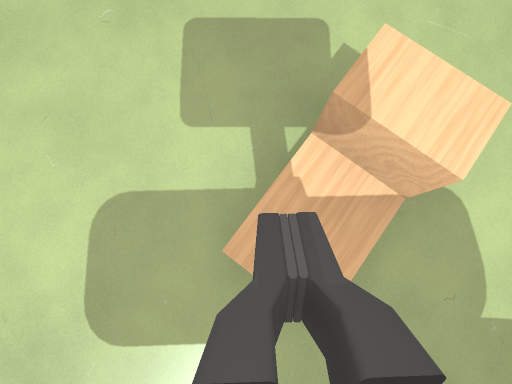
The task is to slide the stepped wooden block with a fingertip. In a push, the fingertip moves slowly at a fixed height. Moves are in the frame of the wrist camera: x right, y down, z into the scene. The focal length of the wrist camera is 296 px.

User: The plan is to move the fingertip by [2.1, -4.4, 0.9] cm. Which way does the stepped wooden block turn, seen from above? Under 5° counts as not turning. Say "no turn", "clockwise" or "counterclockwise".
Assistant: clockwise
